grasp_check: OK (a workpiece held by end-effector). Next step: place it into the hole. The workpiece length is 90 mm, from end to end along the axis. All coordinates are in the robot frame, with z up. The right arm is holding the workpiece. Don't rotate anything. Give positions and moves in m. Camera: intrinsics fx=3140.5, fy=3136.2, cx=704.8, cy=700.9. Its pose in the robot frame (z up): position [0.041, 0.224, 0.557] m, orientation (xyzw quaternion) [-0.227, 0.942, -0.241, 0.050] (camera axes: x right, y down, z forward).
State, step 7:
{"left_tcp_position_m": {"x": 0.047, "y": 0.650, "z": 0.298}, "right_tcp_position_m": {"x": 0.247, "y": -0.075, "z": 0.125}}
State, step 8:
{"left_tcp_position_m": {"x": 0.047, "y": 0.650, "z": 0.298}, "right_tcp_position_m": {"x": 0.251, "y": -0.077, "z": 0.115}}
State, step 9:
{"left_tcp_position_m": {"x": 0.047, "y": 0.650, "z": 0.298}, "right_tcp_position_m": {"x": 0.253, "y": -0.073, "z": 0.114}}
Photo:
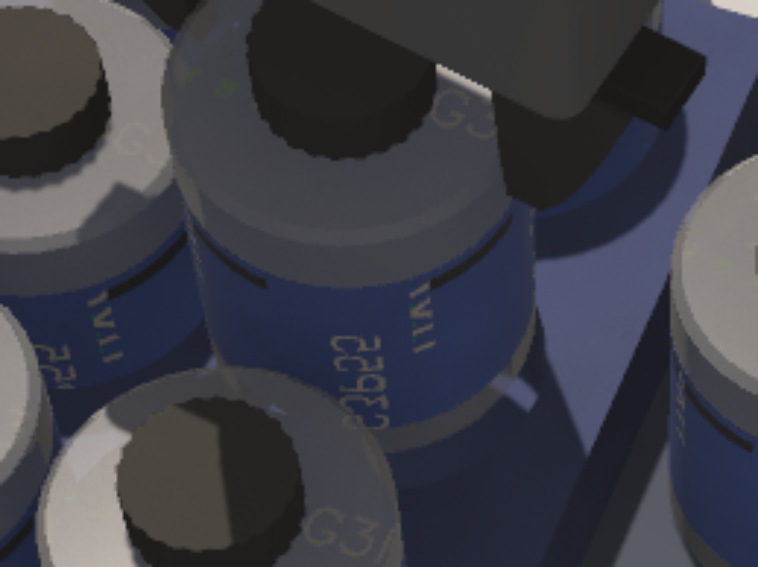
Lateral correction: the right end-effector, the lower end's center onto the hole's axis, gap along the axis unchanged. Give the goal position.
{"x": 0.253, "y": -0.075, "z": 0.114}
